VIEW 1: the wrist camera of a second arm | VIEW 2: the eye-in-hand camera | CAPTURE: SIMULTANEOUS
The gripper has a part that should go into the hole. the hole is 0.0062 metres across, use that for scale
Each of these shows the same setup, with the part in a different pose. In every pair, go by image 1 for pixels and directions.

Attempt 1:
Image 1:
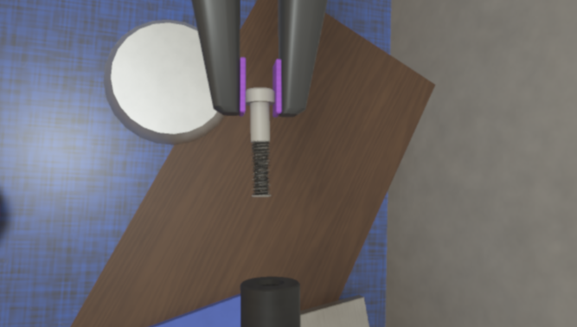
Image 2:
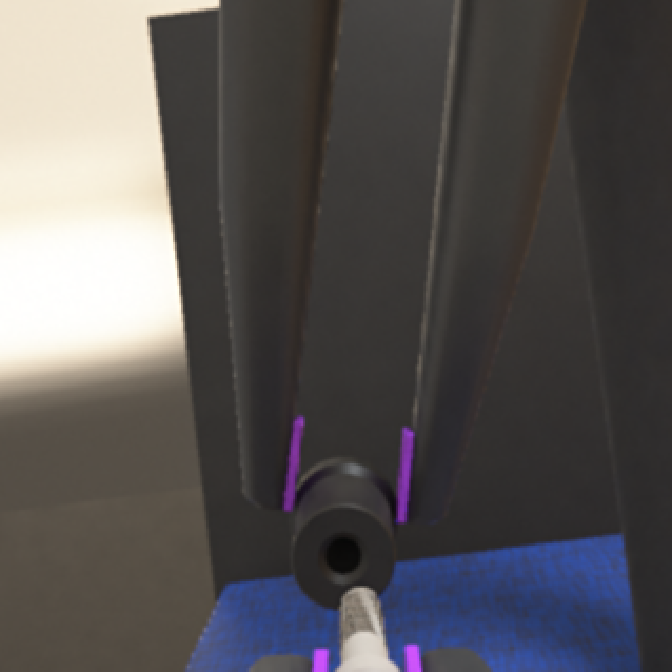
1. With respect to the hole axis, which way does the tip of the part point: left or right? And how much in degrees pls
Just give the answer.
right, 1°
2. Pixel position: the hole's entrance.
[270, 282]
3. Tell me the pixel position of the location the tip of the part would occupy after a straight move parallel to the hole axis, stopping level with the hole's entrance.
[262, 284]
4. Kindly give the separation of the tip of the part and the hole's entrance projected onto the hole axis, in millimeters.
25.6 mm

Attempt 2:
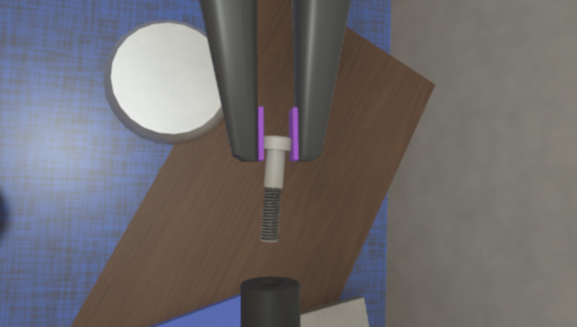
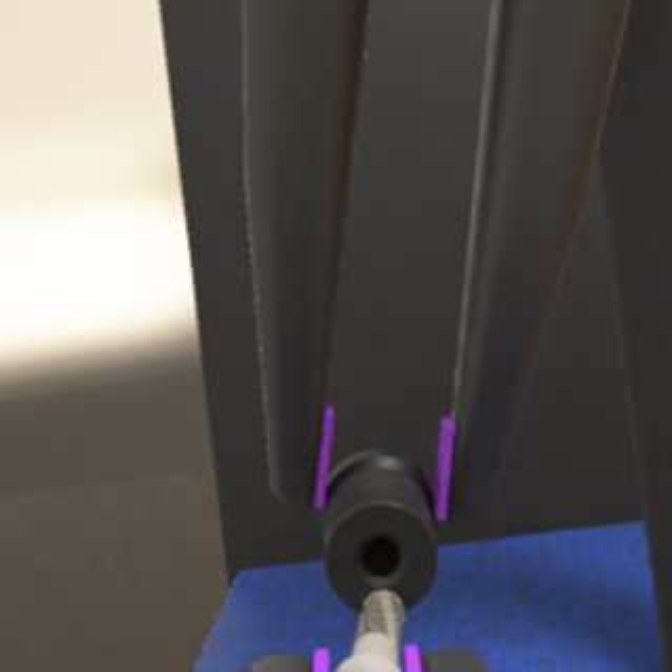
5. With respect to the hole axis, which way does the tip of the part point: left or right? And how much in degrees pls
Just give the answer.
left, 5°
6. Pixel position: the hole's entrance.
[270, 282]
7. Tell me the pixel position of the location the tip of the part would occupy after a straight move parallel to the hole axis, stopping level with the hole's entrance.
[269, 280]
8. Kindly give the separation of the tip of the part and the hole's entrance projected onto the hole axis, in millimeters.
12.0 mm

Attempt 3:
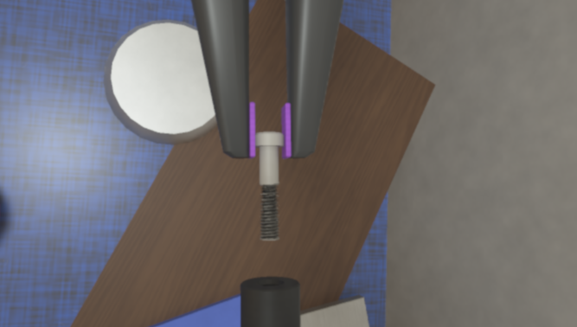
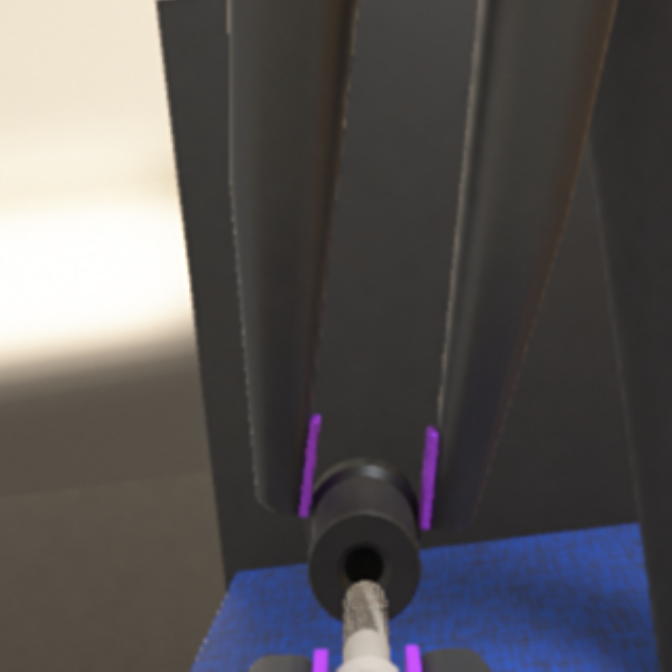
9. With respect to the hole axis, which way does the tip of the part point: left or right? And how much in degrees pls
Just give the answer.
0°
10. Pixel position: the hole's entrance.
[270, 282]
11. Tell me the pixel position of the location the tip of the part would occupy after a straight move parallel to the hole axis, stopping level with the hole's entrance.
[270, 282]
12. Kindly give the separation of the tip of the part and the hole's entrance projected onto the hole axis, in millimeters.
12.7 mm
